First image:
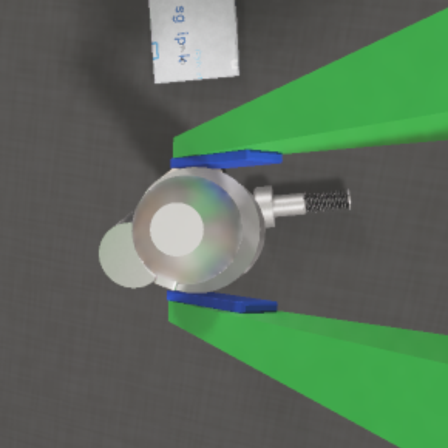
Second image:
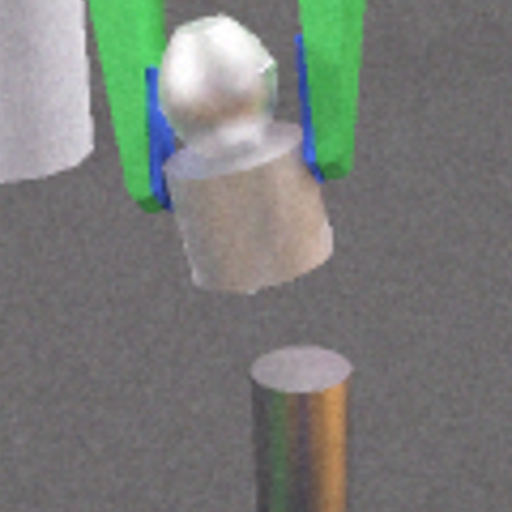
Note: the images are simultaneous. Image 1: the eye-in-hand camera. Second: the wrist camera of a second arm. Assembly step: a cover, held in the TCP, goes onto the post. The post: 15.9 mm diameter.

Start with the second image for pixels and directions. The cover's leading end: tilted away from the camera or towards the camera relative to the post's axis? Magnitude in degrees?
towards, 2°
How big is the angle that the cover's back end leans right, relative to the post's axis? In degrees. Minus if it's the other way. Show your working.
Leading end at (263, 263)
30 mm back along its center line: (218, 90)
If it were straight, that would be at (258, 86)
The difference has a component of 40.2 px left
At about 6.35 px/mm, that's 40.2 / 6.35 = 6.3 mm
Its back end leans asin(6.3 / 30) = 12° that way, so its leading end points right
Answer: -12
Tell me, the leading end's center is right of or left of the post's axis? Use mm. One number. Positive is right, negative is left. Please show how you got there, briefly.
Leading end at (263, 263), post at (300, 369)
Gap along the axis ≈ 9.6 mm
Pushed straight on, it lands at (265, 316)
Its miss has a component of 34.3 px left
Scale that way ≈ 6.15 px/mm
Offset = 34.3 / 6.15 = 5.6 mm
Answer: -5.6
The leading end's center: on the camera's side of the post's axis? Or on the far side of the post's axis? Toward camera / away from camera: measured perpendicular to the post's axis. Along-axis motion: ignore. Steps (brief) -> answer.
The second image: leading end at (263, 263), post at (300, 369)
The first image: leading end at (208, 230), post at (131, 255)
Let g be the gap along the axis, d the offset away from the second image's camera, and s the offset to the right in the second image
s ≈ -5.6 mm
In the second image it looks 17.6 mm out along the axis: 0.9 g + 0.45 d + 0.01 s = 17.6
In the first image it looks -15.1 mm out along the axis: 0.33 g - 0.74 d + 0.59 s = -15.1
Solving: g = 9.5 mm, d = 20.2 mm
Answer: far side
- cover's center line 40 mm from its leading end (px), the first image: (177, 229)
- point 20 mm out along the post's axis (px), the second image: (298, 251)
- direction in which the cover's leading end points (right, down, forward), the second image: [0.27, 0.87, 0.42]
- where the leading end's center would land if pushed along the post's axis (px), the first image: (213, 221)
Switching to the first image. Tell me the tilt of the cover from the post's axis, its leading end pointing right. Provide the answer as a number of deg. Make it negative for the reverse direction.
1
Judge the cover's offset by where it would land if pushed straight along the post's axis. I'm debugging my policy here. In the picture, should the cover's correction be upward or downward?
Downward
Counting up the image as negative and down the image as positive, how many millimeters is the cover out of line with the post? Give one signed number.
-9.5 mm
